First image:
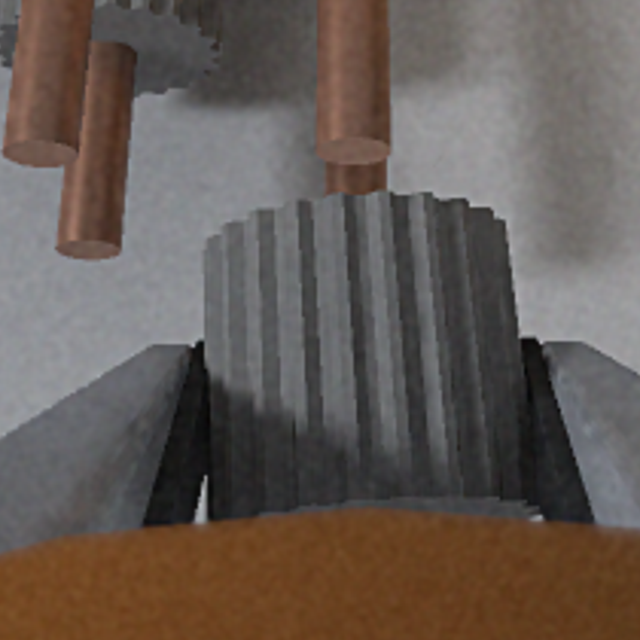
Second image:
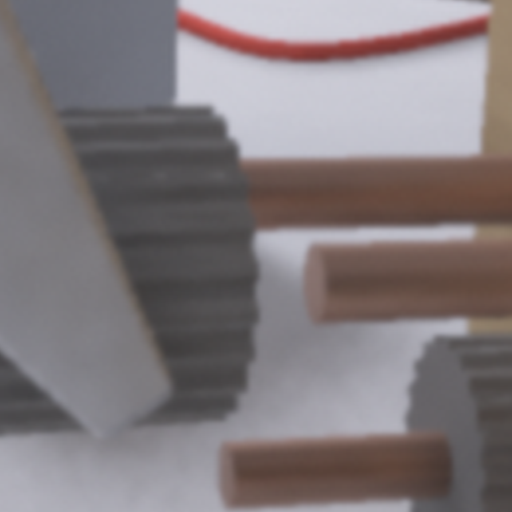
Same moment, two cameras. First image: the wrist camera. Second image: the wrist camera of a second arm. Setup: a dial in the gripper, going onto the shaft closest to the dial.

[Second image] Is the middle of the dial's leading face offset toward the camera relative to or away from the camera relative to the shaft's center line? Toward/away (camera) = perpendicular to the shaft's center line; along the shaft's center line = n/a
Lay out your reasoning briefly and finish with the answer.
The second image: leading end at (212, 263), shaft at (314, 283)
The first image: leading end at (355, 242), shaft at (353, 151)
Let g be the gap along the axis, d the offset away from the second image's camera, and s the offset downward in the second image
s ≈ -1.8 mm
In the second image it looks 8.0 mm out along the axis: 0.96 g + 0.26 d = 8.0
In the first image it looks 0.1 mm across the axis (right is positive): -0.95 d + 0.3 s = 0.1
Solving: g = 8.5 mm, d = -0.7 mm
Answer: toward
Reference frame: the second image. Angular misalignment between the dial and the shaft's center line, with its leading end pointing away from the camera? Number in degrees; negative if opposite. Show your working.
Leading end at (212, 263)
10 mm back along its center line: (89, 269)
If it were straight, that would be at (87, 267)
The difference has a component of 1.4 px toward the camera
At about 2.32 px/mm, that's 1.4 / 2.32 = 0.6 mm
Its back end leans asin(0.6 / 10) = 3° that way, so its leading end points away from the camera
Answer: 3
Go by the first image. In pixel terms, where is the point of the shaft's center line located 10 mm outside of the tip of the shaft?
(354, 268)
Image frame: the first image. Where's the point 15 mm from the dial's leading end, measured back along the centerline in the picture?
(368, 438)
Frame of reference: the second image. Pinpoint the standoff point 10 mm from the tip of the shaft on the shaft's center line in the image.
(192, 287)
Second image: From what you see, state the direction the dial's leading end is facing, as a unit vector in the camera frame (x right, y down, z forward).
[0.93, -0.09, 0.34]
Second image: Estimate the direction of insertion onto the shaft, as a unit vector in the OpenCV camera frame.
[0.95, -0.07, 0.29]
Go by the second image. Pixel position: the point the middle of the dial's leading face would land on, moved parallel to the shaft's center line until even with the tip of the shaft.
(315, 261)
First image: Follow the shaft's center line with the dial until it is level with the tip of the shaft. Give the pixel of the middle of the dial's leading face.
(355, 143)
